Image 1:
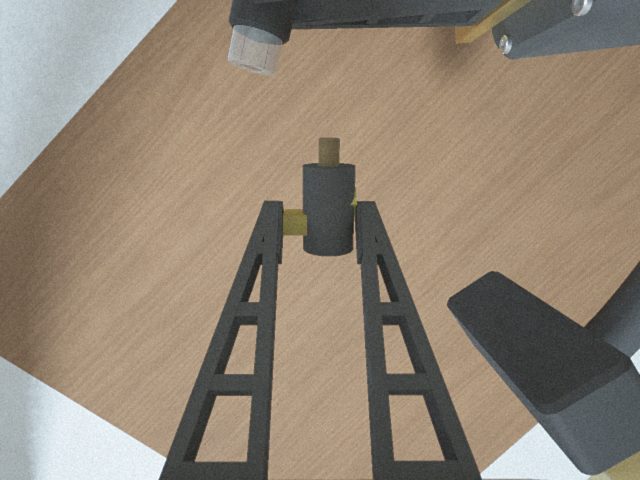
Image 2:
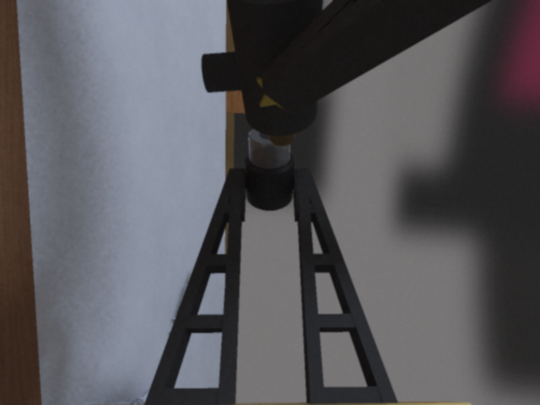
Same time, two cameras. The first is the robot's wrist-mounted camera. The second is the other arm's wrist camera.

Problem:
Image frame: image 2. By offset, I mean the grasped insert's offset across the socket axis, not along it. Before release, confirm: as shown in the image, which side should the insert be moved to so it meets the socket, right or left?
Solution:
Left

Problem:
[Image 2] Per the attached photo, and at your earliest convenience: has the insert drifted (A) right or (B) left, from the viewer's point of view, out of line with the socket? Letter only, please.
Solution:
A

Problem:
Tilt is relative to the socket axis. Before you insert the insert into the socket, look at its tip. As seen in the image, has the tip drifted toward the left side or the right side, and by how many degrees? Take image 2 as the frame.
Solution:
The right side, 3.9 degrees

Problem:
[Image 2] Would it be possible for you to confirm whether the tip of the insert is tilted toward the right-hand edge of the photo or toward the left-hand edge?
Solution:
It is tilted toward the right-hand edge.

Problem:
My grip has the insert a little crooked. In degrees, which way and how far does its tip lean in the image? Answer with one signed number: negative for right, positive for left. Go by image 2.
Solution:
-3.9°

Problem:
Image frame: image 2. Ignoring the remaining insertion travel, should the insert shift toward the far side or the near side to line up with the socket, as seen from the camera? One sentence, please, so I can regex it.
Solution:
It should shift toward the far side.

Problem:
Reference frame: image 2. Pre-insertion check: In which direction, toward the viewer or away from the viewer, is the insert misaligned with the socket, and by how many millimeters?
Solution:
Toward the viewer, 23 mm

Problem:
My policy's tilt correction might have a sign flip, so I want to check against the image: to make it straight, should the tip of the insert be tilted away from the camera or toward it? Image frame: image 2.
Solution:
The tip should be tilted toward the camera.

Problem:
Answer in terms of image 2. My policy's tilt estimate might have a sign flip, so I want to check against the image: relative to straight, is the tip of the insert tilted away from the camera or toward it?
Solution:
The tip is tilted away from the camera.
